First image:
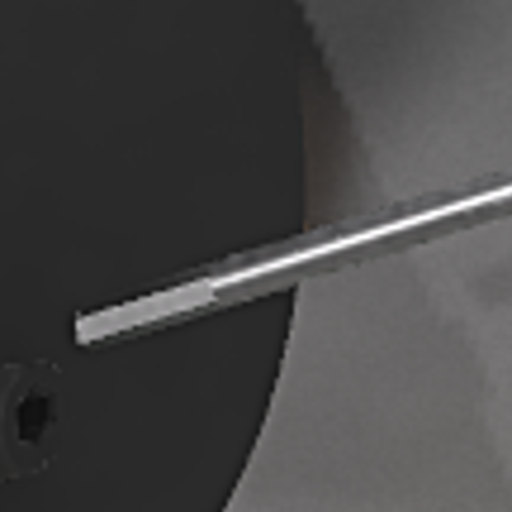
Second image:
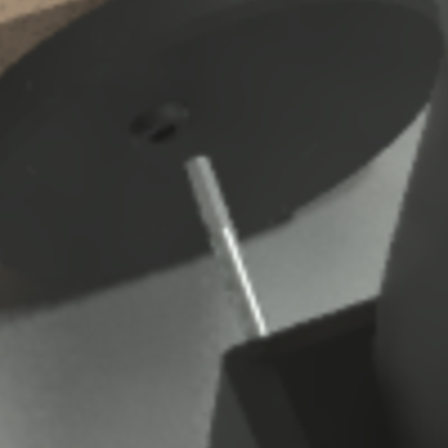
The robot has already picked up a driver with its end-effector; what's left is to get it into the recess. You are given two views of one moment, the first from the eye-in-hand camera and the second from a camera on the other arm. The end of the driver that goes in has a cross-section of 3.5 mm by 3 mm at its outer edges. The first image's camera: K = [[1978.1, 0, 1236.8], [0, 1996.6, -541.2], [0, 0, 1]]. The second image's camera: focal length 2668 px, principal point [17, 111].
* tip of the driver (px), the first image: [83, 328]
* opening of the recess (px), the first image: [36, 416]
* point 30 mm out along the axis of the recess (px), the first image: [423, 351]
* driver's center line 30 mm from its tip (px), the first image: [487, 199]
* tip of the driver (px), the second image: [193, 159]
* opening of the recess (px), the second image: [163, 134]
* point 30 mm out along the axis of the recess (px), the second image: [254, 339]
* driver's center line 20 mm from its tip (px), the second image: [247, 304]
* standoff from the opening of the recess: 0.0025 m
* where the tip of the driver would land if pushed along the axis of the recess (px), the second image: [186, 142]
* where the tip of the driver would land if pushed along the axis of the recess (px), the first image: [52, 333]

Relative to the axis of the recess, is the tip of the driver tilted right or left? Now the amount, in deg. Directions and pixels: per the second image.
right, 4°

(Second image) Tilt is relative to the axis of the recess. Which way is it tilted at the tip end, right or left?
right

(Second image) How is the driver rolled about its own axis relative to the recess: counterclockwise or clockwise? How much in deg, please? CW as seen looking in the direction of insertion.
Unclear from this view: probably between 24° clockwise and 7° counterclockwise. I'd look again from closer, or from another side.

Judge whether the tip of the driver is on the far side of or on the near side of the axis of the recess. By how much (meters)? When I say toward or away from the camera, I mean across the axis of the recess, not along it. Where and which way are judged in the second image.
far side, 0.0052 m

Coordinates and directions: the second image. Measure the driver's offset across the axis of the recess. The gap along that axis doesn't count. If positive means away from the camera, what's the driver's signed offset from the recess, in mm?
+5.2 mm

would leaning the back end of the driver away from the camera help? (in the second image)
no

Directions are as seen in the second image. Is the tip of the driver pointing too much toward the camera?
Yes
